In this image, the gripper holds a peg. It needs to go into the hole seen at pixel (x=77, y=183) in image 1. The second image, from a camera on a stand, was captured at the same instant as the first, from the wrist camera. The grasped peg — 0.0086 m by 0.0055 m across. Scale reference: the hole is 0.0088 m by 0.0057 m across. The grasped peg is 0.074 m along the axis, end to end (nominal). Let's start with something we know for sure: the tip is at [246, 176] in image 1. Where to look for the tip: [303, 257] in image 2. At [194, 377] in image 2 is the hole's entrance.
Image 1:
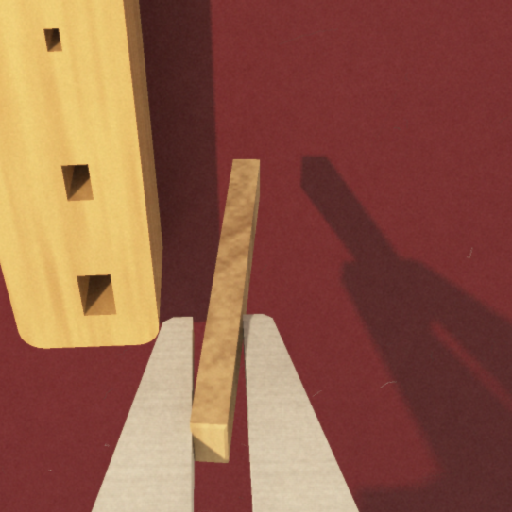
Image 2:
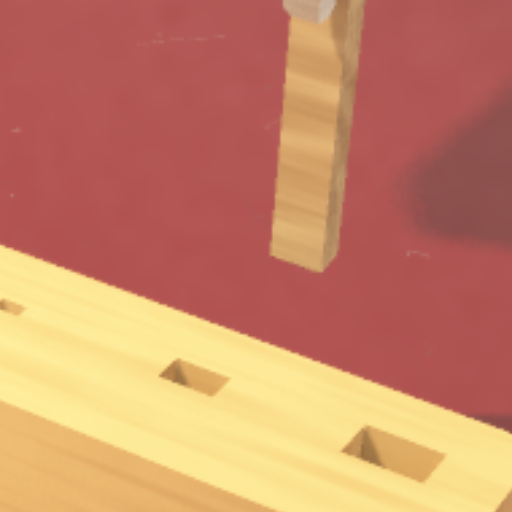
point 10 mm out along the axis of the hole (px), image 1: [72, 209]
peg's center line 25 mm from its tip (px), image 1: [236, 247]
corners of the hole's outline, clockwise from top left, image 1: [61, 165], [88, 164], [93, 199], [67, 201]
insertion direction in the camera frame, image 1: [0.01, -0.70, 0.72]
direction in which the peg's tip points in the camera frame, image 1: [0.13, -0.70, 0.71]
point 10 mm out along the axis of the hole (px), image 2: [201, 319]
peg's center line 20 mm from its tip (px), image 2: [313, 149]
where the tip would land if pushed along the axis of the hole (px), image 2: [302, 266]
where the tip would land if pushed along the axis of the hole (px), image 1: [246, 171]

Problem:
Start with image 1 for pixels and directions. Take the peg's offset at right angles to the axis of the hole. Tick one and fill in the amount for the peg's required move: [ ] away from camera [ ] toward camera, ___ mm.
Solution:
Away from camera, 5.4 mm

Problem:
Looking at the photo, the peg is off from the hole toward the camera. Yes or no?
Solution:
Yes

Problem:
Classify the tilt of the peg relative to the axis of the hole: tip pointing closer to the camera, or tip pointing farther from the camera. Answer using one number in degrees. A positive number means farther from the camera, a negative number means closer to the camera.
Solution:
-1

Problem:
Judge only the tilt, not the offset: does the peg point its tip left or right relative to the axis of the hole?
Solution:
right

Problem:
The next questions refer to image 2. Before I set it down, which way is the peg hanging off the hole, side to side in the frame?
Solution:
Right

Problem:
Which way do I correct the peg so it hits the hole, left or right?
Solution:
left

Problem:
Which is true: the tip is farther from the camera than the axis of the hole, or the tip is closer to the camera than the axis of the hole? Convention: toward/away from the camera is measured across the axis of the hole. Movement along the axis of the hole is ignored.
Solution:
farther

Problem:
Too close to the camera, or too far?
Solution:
Too far.
